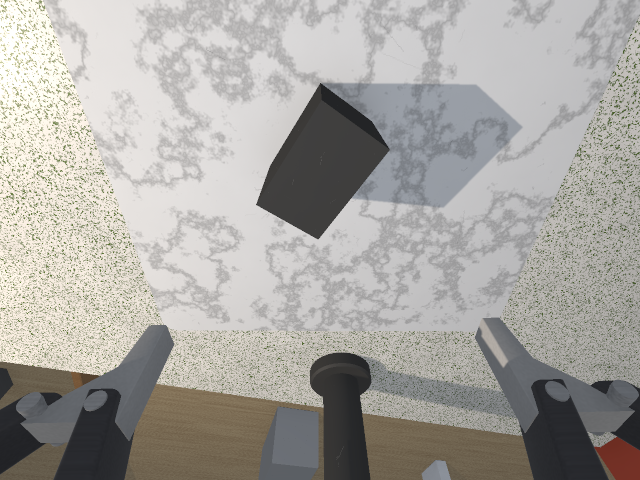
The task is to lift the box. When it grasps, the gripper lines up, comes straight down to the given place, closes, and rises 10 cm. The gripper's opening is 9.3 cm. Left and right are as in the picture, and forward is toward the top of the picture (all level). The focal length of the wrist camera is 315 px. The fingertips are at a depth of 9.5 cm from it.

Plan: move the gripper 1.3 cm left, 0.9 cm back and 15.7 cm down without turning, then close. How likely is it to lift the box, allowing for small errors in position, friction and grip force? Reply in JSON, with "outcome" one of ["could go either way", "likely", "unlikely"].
{"outcome": "unlikely"}

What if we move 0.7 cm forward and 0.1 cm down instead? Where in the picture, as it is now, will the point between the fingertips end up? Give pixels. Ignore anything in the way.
(324, 311)

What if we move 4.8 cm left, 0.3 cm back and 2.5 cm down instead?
(194, 284)
